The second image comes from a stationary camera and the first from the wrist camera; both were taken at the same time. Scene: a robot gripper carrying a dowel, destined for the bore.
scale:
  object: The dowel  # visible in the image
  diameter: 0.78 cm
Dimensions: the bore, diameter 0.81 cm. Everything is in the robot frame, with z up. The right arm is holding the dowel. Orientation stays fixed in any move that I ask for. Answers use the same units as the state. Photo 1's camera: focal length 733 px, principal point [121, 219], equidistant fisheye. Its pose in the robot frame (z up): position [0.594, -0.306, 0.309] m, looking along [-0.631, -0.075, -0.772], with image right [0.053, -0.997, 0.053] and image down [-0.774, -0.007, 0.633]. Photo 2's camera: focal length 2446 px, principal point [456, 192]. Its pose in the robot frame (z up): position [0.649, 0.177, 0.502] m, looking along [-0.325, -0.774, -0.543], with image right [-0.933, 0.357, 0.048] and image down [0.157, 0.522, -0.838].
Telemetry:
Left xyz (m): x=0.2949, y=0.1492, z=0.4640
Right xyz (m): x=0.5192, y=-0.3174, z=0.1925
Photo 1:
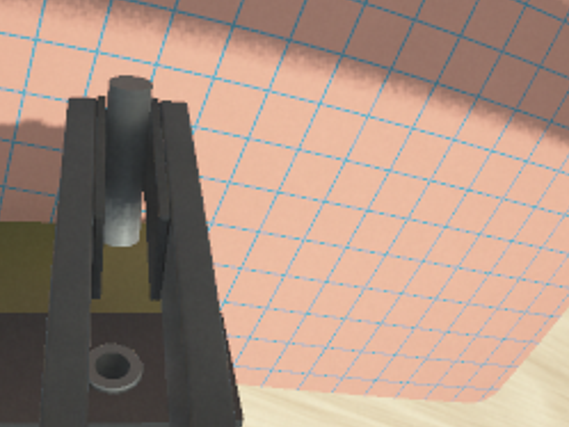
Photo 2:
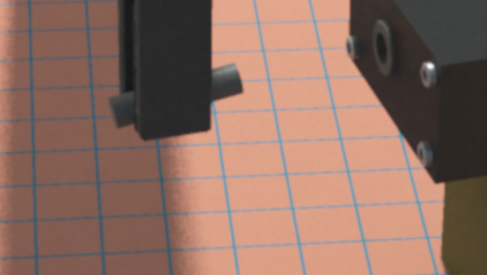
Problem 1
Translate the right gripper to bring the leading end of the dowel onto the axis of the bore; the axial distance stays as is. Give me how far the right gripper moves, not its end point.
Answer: x=0.0000, y=-0.0002, z=0.0022
